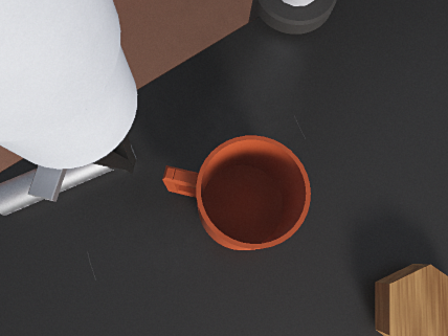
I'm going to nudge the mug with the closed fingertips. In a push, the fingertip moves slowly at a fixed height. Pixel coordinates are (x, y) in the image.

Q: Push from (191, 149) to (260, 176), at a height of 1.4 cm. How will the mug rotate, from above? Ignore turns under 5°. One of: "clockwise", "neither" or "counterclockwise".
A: clockwise
